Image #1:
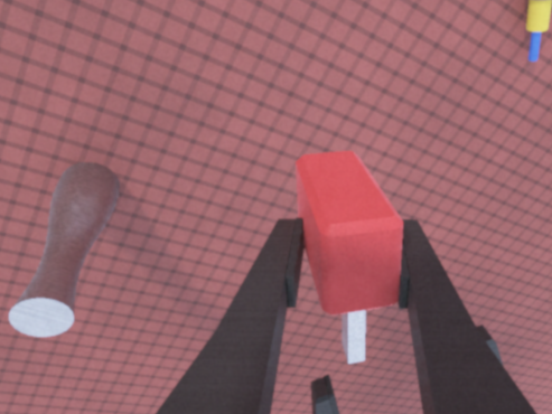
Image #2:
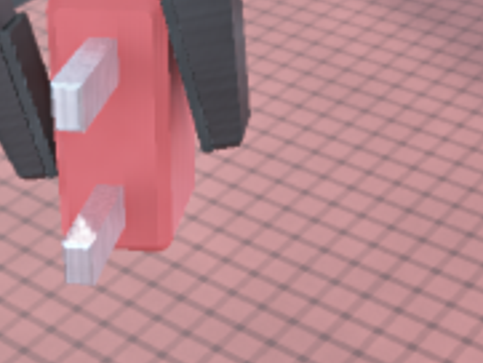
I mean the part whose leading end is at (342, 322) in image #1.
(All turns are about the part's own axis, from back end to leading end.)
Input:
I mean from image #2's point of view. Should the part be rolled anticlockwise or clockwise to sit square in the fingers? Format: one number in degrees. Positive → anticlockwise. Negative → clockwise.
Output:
14
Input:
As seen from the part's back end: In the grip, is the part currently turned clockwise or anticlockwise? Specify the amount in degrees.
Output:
anticlockwise, 14°
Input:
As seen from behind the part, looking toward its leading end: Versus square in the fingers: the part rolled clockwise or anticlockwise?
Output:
anticlockwise
